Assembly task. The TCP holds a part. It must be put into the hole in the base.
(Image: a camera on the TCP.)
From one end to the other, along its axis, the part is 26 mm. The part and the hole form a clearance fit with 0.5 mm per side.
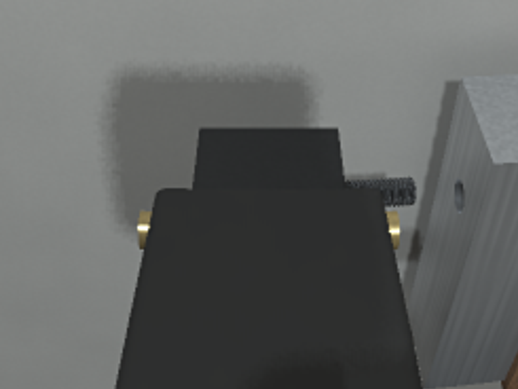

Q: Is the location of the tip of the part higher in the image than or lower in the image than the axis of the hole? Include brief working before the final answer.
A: Tip at (412, 191), hole at (459, 195)
Gap along the axis ≈ 8.2 mm
Pushed straight in, it lands at (459, 188)
Its miss has a component of 7.4 px toward the top of the picture
Scale that way ≈ 5.87 px/mm
Offset = 7.4 / 5.87 = 1.3 mm
=> Higher
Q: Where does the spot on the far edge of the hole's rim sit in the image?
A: (454, 196)
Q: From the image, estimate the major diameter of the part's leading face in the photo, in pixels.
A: 28
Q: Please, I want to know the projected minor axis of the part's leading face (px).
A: 9
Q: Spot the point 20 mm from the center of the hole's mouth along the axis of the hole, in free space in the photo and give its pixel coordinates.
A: (341, 201)
